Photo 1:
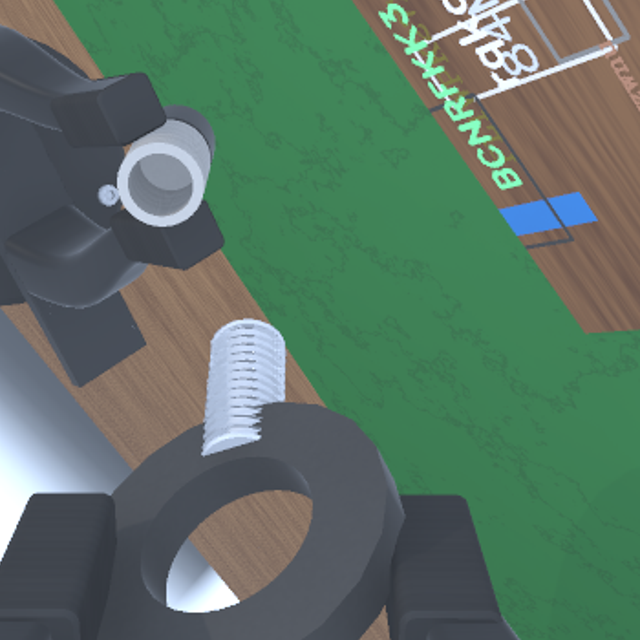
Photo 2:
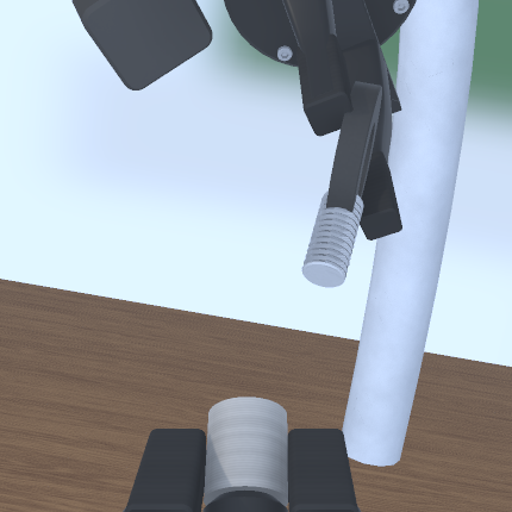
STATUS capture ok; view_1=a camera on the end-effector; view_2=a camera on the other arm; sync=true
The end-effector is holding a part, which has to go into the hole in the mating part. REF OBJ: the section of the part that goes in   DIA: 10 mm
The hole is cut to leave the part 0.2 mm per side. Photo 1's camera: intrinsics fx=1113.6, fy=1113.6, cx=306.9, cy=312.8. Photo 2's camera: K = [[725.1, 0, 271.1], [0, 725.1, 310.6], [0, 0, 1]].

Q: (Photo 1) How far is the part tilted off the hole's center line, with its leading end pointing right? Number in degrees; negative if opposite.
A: -3
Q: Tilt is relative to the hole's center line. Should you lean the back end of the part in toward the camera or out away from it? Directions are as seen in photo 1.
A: toward
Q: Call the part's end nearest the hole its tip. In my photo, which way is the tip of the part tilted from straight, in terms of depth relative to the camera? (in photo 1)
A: Toward the camera
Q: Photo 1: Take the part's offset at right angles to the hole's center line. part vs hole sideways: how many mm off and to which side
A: 17.3 mm, right
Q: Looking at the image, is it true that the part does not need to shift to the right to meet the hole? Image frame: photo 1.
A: Yes
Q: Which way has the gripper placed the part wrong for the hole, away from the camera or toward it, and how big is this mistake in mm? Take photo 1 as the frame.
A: Away from the camera, 6.4 mm.
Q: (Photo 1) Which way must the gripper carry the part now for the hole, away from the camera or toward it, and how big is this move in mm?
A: Toward the camera, 6.4 mm.
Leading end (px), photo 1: [248, 346]
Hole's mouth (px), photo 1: [160, 185]
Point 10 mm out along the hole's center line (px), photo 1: [153, 203]
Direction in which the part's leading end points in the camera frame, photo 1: [0.00, -0.63, 0.78]
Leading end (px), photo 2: [323, 276]
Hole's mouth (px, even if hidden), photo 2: [247, 415]
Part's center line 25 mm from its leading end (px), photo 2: [346, 187]
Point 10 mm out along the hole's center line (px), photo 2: [248, 366]
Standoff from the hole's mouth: 39.1 mm
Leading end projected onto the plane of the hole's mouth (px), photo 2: [331, 440]
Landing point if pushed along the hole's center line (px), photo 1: [257, 246]
